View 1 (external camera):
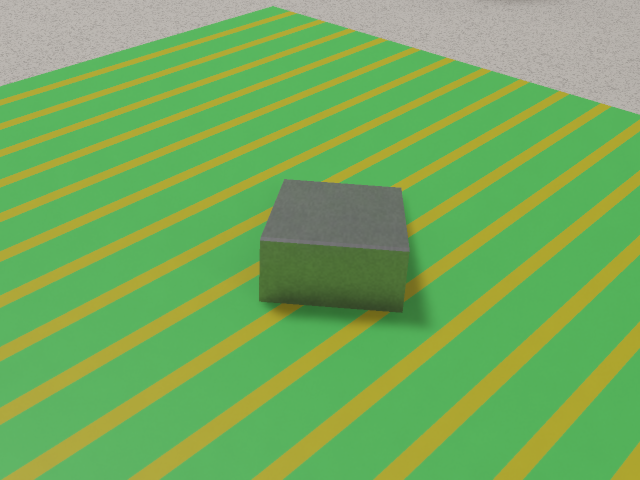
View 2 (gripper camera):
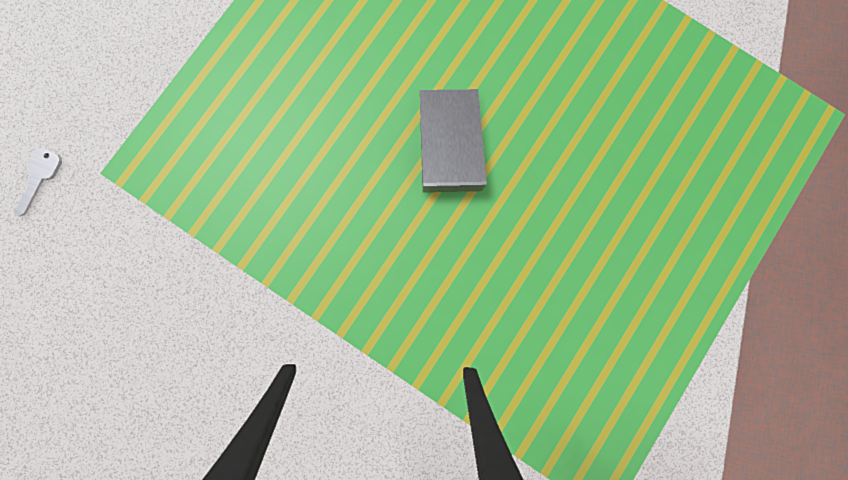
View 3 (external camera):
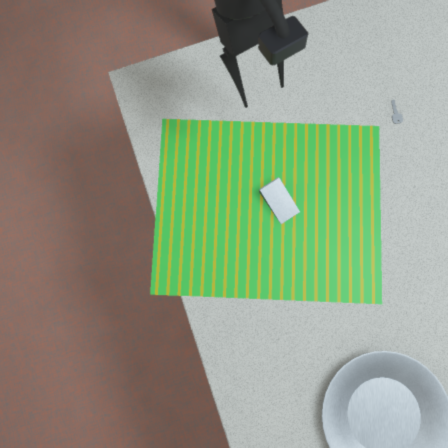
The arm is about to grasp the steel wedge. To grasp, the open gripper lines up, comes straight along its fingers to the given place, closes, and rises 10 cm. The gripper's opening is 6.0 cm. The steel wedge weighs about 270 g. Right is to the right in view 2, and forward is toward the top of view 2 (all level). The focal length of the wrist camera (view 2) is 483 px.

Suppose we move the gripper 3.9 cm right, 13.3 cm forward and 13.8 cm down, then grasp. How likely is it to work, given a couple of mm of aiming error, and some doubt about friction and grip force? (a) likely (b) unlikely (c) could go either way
a

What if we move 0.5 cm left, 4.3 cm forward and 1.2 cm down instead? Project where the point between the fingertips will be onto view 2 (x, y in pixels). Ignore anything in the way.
[369, 252]

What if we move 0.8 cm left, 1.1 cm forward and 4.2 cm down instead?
[367, 331]

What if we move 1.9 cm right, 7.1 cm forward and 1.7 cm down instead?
[429, 188]

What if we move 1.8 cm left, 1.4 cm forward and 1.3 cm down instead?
[334, 328]
